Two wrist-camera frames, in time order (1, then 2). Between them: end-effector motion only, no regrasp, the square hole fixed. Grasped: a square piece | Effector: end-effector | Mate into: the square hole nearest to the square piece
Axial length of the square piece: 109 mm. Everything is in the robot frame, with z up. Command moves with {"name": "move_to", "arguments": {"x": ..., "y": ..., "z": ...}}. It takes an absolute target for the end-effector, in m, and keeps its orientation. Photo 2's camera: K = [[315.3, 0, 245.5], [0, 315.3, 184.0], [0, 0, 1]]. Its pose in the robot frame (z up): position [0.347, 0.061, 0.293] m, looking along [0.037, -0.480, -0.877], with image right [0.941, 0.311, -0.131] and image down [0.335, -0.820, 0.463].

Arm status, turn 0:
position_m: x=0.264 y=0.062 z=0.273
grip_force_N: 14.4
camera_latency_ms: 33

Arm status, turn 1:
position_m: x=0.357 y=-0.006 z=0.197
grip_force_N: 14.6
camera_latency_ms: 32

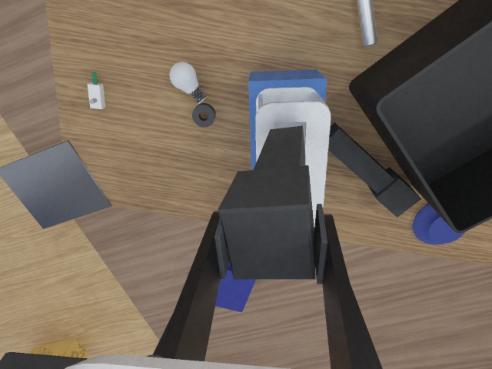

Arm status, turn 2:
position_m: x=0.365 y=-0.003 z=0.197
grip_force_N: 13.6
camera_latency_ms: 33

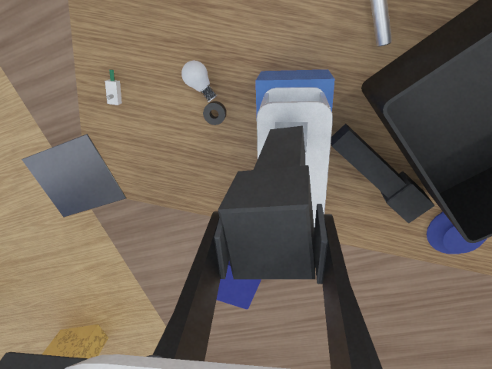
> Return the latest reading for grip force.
13.6 N
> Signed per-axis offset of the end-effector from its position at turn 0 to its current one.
x=0.101 y=-0.065 z=-0.076
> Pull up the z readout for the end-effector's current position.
0.197 m
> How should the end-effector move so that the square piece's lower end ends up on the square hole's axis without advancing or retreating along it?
{"name": "move_to", "arguments": {"x": 0.366, "y": -0.002, "z": 0.197}}
